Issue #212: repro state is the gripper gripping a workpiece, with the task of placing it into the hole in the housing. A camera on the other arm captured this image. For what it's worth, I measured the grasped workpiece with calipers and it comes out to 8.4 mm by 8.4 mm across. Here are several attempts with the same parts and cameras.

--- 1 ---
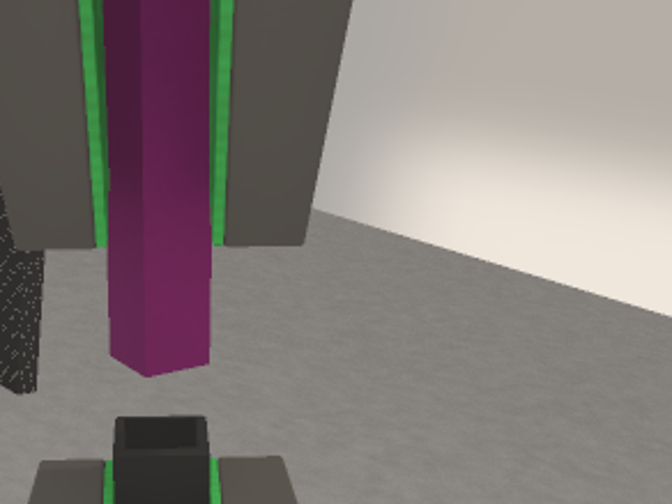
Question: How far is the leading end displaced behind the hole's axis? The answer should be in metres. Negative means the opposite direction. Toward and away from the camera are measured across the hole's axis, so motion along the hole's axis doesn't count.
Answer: -0.002
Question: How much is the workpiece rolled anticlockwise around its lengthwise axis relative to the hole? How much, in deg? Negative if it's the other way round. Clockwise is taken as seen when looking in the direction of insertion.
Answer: 30
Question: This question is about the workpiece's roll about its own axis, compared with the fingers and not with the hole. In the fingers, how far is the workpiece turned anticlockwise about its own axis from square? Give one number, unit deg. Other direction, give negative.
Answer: 30
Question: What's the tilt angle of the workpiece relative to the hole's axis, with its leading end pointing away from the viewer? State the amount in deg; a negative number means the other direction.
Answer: 0
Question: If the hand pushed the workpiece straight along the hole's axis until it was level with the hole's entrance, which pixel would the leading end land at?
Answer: (160, 438)
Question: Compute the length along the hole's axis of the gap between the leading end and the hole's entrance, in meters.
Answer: 0.010

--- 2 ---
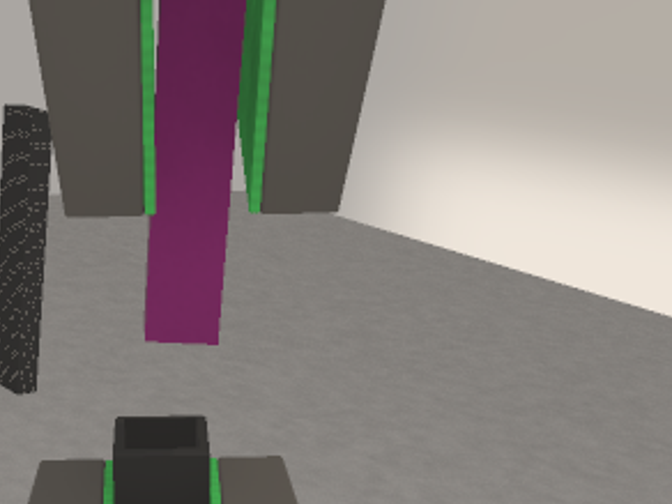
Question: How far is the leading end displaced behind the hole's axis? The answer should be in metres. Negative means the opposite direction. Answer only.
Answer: 0.002
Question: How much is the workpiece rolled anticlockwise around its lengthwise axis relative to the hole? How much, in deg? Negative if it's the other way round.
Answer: 1
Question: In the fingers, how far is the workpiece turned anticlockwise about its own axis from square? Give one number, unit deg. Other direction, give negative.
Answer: 0
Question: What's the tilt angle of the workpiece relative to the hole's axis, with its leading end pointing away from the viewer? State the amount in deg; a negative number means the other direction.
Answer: 0
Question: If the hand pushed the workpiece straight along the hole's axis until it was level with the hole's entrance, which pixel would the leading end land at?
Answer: (180, 424)
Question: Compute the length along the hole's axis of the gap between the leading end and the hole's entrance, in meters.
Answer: 0.012

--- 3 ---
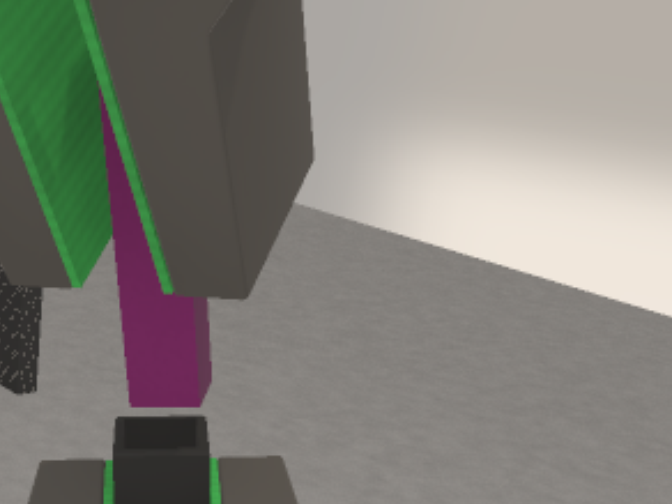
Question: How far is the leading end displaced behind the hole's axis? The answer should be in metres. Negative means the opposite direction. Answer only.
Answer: 0.001
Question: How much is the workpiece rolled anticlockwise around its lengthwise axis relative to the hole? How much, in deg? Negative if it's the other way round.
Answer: -12
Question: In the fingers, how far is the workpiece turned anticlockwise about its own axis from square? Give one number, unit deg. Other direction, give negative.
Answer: 13
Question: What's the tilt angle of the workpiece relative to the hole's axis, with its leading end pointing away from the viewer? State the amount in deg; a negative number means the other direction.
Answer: 0
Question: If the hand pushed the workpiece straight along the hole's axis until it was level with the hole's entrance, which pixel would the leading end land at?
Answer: (172, 429)
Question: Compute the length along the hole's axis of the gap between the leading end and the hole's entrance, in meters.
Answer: 0.005

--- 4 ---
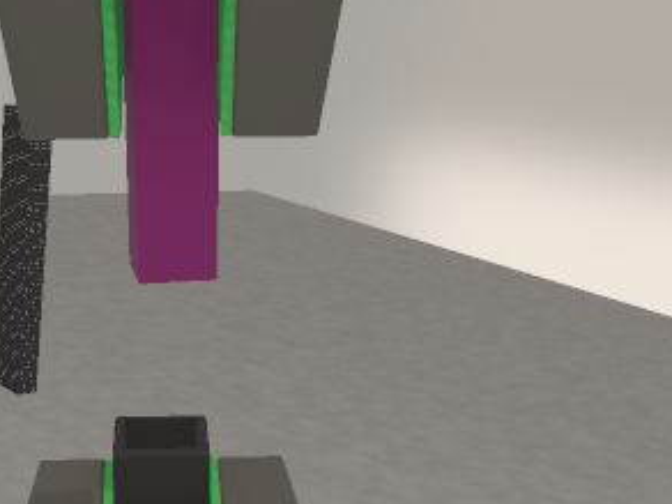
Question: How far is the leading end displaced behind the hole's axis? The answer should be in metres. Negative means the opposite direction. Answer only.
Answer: -0.003
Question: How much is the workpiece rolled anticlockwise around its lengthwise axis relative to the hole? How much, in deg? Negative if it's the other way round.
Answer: 8
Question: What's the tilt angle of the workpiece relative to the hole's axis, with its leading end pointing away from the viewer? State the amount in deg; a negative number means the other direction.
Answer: 0
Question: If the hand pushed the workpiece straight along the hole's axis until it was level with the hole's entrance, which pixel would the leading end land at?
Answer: (174, 443)
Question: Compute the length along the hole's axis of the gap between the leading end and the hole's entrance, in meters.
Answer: 0.020

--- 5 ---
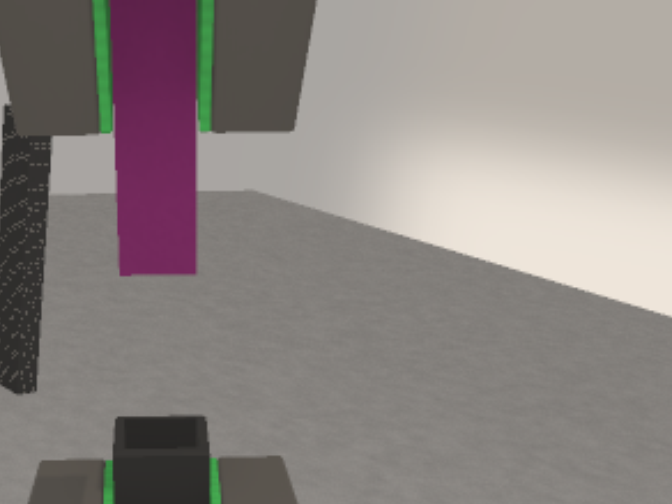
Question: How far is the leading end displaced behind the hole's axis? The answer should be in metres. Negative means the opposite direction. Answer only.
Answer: 0.000
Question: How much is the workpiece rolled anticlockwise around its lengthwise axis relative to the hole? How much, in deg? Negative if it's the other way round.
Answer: 0
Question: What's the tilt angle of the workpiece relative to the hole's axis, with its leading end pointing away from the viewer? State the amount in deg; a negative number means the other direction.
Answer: 0
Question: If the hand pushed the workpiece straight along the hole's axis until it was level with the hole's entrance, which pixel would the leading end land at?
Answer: (160, 433)
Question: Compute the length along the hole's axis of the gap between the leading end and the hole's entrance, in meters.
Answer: 0.020

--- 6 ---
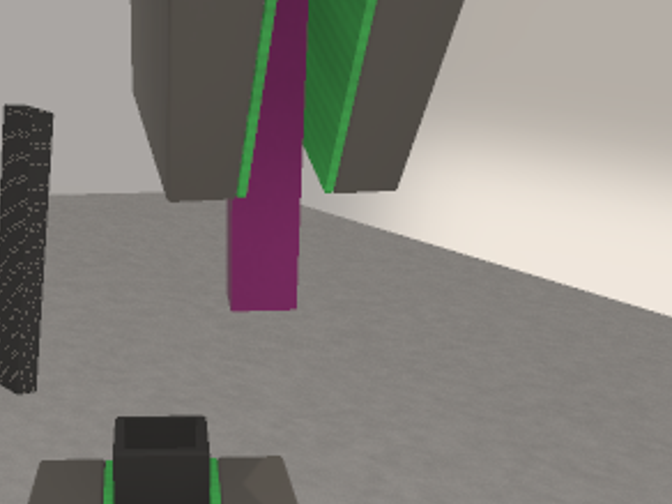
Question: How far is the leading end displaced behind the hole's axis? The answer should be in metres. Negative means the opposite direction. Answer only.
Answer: 0.020
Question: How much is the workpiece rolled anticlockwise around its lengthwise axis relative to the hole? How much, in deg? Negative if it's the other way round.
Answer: 1
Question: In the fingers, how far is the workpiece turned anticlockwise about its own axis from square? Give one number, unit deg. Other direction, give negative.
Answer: -11
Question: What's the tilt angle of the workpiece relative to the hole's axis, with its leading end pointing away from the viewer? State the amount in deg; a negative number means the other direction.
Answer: 0
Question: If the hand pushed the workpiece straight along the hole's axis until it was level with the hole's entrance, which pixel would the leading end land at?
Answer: (258, 374)
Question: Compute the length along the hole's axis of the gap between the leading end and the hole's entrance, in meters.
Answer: 0.010

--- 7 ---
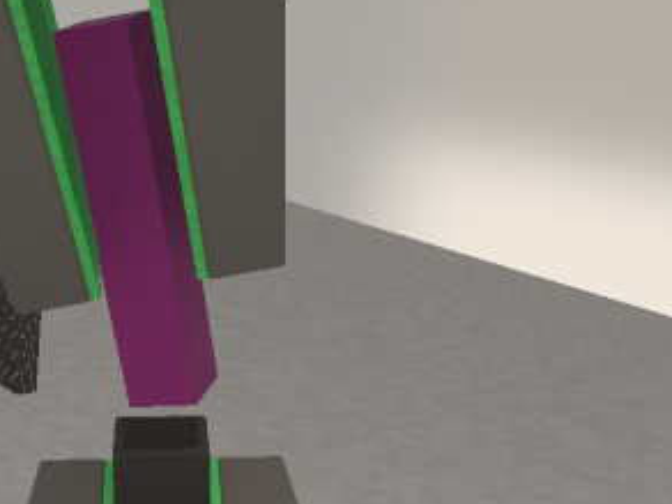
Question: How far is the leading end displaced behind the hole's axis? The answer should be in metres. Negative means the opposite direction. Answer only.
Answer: 0.001
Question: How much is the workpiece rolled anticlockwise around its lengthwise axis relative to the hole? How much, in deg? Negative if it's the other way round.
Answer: -20
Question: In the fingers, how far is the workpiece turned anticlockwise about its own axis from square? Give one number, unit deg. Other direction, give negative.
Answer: -20
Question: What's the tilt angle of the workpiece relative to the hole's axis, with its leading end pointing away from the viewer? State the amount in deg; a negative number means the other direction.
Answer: 0
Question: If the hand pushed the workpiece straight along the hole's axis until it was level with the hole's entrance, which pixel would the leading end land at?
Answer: (174, 430)
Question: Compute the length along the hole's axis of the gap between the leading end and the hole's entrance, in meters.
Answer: 0.005

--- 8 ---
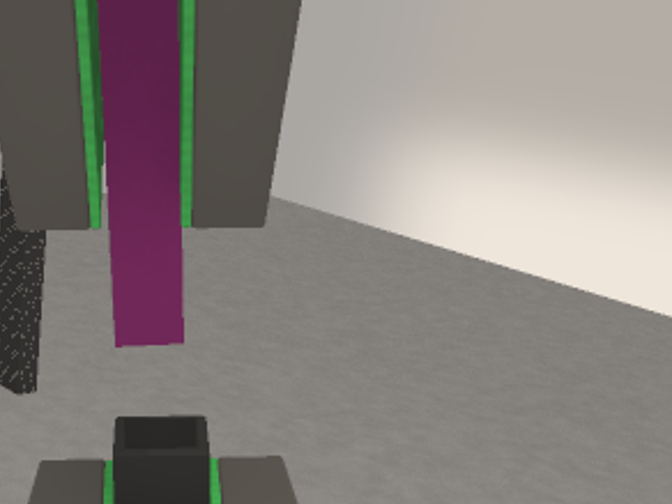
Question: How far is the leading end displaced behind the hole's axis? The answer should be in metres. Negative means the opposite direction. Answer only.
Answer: 0.011
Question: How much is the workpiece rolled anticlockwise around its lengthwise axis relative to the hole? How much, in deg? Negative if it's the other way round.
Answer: 3
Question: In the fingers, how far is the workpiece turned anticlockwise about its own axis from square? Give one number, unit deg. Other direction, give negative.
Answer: 3
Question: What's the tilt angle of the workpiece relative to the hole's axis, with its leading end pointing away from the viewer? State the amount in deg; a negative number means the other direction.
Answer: 2
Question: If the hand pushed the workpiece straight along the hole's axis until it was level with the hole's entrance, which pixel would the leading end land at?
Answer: (149, 398)
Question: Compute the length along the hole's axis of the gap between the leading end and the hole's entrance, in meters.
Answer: 0.009
